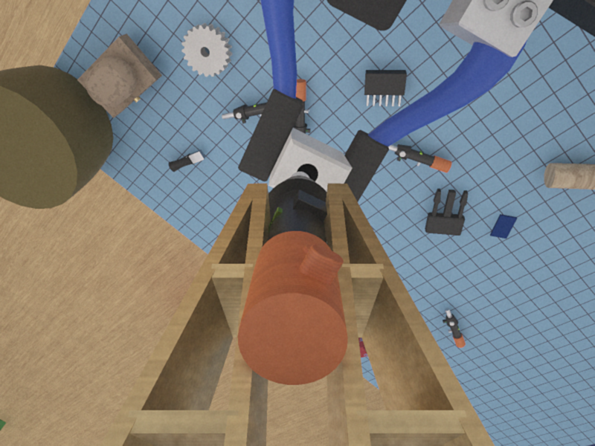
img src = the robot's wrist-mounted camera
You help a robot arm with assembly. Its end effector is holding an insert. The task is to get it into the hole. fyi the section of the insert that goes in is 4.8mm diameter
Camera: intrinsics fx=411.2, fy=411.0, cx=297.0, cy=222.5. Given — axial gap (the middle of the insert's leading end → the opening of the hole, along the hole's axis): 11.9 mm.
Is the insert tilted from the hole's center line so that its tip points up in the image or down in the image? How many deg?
down, 1°
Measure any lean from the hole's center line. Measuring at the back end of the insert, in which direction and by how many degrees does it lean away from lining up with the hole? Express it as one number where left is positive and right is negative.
+2°
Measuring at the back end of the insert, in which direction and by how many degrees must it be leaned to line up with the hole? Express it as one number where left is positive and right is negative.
-2°
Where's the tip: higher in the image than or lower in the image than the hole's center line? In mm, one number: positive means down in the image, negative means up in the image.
-1.3
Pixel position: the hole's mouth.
[307, 174]
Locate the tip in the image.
[299, 181]
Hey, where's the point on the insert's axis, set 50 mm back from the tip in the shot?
[294, 289]
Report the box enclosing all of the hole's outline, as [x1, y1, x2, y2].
[296, 163, 317, 184]
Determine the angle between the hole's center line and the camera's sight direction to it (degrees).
15°
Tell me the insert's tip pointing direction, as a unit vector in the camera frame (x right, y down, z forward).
[0.02, -0.35, 0.94]
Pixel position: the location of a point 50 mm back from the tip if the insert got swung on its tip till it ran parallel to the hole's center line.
[311, 292]
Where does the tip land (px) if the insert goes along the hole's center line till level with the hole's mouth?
[298, 169]
